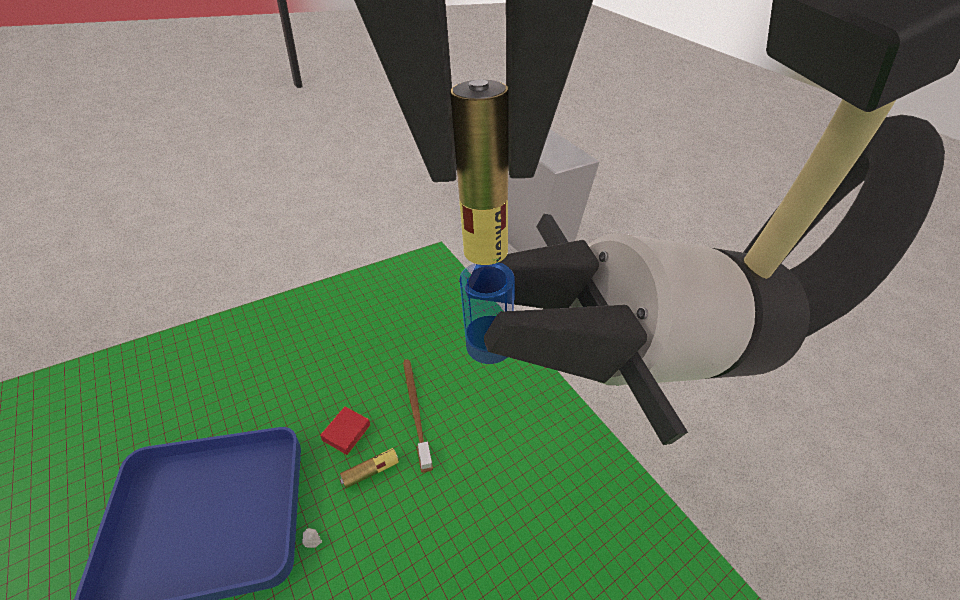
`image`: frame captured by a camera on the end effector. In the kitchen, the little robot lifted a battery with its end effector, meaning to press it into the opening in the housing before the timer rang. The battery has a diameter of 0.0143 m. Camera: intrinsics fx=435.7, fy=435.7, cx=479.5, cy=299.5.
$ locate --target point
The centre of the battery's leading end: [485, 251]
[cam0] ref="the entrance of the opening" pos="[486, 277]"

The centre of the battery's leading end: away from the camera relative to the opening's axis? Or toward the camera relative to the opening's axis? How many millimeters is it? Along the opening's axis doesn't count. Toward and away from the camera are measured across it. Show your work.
Tip at [485, 251], opening at [486, 277]
Gap along the axis ≈ 19.5 mm
Pushed straight in, it lands at [487, 295]
Its miss has a component of 17.4 px toward the camera
Scale that way ≈ 1.89 px/mm
Offset = 17.4 / 1.89 = 9.2 mm
So: toward, 9.2 mm
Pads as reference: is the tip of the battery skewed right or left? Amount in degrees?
0°
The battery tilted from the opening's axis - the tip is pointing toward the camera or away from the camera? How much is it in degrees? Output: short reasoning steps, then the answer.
If it were straight, the battery would be seen about 51° from end-on
It's seen about 52° from end-on
Its tail end leans 52 - 51 = 1° away from the camera, so its tip points toward the camera
So: toward, 1°
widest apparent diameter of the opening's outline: 40 px
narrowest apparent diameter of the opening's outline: 27 px
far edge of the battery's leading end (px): [485, 238]
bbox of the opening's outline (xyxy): [467, 264, 506, 291]
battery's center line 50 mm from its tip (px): [479, 88]
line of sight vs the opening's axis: 48°
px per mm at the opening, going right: 2.7
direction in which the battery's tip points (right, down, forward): [0.04, 0.72, 0.69]
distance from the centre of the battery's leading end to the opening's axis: 9.2 mm
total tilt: 1°
